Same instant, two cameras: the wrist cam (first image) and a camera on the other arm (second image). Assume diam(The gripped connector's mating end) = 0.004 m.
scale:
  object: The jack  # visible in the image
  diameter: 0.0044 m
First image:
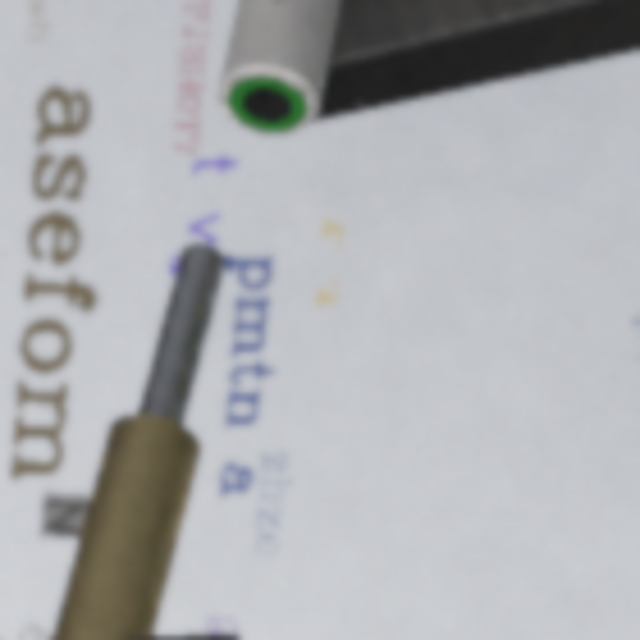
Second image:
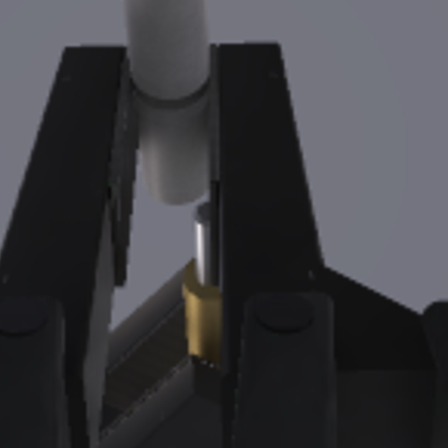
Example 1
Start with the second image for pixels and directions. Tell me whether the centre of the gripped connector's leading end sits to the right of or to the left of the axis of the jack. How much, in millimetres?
3.6 mm right

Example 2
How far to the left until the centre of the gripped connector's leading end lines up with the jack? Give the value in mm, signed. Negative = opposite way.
3.6

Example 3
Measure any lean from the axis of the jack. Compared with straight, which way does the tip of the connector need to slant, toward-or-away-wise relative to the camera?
Away from the camera

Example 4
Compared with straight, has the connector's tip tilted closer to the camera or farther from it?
Closer to the camera.

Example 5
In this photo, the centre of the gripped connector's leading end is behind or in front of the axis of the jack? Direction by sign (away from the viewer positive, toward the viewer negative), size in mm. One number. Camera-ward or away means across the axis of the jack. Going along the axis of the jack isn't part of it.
2.9

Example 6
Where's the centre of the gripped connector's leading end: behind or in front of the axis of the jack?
Behind

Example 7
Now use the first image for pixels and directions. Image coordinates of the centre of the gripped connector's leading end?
(205,252)

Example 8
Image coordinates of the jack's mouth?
(267,104)

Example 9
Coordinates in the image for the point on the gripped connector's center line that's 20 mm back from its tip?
(149,461)

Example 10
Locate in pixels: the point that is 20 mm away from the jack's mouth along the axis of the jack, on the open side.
(223,309)

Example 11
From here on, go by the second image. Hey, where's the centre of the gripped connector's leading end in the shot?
(208,211)

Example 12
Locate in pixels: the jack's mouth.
(177,177)

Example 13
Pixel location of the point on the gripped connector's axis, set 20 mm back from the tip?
(210,282)

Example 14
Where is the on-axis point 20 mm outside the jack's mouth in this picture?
(183,261)

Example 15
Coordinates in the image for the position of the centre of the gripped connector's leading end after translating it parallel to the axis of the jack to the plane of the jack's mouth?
(206,155)

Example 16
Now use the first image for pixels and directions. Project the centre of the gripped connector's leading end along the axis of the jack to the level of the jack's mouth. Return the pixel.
(232,128)
